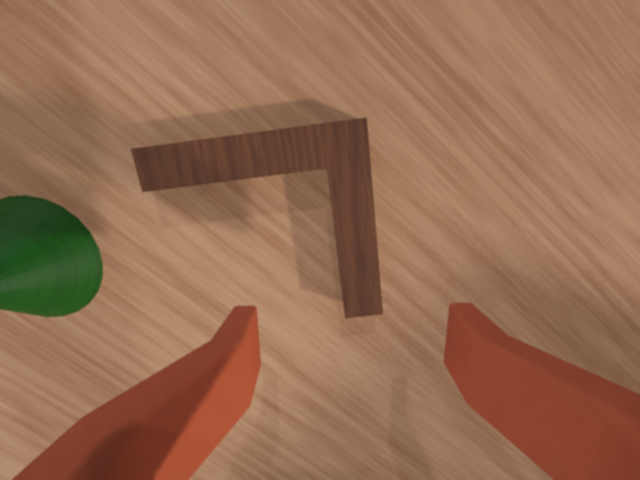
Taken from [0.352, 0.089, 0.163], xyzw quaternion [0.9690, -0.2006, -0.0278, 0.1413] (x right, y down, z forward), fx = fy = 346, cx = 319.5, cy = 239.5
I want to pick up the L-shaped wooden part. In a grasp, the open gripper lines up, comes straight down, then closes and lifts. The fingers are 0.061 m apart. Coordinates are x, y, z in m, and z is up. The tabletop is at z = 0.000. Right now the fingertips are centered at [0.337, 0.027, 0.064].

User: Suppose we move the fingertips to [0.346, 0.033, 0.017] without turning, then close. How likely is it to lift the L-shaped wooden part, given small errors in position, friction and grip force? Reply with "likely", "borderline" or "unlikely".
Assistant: borderline
